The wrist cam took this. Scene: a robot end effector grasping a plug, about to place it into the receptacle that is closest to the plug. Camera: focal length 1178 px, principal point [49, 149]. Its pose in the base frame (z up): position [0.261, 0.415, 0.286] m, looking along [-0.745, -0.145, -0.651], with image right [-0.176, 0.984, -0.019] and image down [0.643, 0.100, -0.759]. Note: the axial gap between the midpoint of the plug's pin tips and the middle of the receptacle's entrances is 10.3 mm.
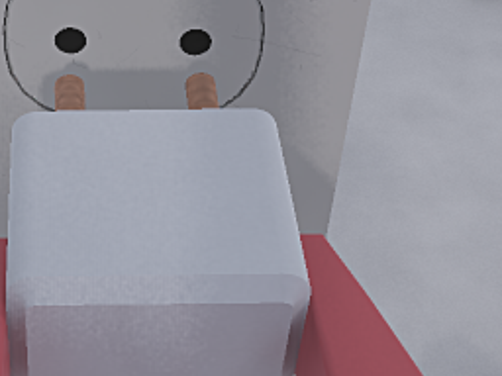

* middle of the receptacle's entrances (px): [132, 41]
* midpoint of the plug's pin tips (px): [134, 83]
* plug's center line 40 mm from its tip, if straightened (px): [137, 285]
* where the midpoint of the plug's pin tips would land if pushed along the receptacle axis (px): [134, 42]

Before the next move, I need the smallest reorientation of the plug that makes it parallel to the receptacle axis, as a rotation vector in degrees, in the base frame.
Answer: [0, -2, -3]

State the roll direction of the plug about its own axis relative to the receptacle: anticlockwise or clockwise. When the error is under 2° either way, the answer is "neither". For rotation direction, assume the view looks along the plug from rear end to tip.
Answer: neither

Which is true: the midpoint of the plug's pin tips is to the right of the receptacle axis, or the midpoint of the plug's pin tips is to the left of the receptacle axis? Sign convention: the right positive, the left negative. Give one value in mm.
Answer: 0.2

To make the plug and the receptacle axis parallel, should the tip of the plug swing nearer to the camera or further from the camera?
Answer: further

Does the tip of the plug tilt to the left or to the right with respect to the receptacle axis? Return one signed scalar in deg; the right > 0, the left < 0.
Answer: -2

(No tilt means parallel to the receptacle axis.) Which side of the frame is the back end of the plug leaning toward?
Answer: Right

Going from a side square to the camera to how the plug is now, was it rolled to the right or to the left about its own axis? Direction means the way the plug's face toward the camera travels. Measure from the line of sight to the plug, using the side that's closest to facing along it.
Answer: right

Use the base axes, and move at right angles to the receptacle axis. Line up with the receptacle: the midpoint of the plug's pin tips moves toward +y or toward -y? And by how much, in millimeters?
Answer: -y, 0.2 mm

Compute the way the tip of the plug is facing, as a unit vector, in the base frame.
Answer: [-0.98, -0.17, 0.04]
